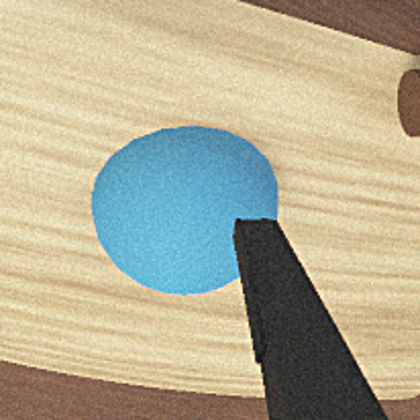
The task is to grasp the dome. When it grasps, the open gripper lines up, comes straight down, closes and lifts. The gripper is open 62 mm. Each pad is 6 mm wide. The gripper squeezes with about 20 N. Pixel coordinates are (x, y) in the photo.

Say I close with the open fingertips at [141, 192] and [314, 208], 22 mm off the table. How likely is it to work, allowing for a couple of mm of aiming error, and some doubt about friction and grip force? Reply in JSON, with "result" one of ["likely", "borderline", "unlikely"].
{"result": "unlikely"}
